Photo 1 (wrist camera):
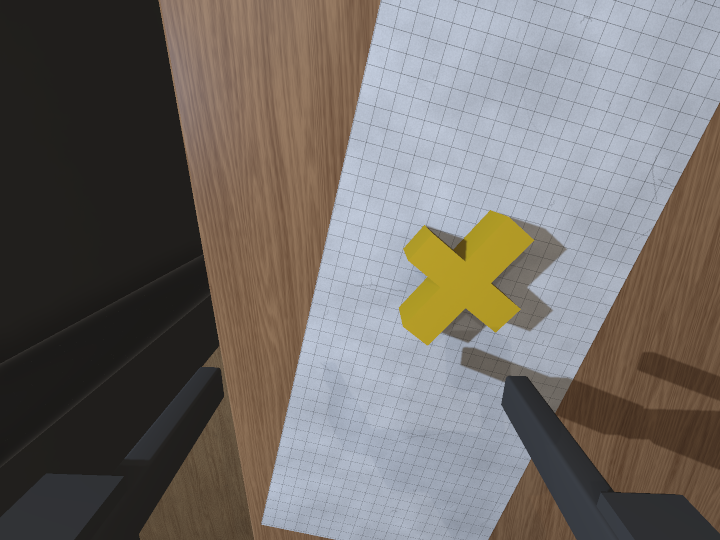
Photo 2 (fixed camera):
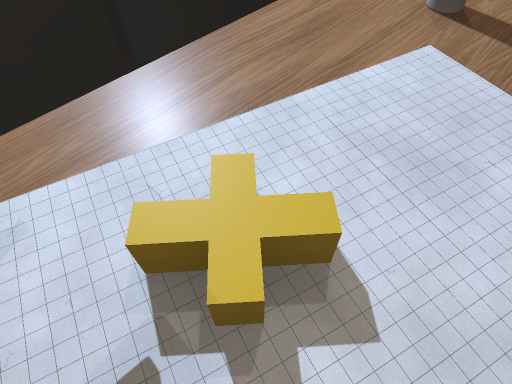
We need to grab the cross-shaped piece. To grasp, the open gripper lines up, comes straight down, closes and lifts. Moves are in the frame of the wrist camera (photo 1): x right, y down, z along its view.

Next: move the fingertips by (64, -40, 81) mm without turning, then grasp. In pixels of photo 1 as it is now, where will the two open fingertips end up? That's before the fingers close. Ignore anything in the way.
(376, 276) and (548, 280)

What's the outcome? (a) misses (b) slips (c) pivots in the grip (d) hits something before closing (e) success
e

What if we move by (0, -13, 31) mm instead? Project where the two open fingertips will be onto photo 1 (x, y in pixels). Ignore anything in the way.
(249, 332) and (475, 339)

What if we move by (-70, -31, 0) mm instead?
(42, 303) and (320, 310)

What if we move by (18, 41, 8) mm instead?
(274, 476) and (539, 485)

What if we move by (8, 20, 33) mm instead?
(267, 399) and (489, 406)
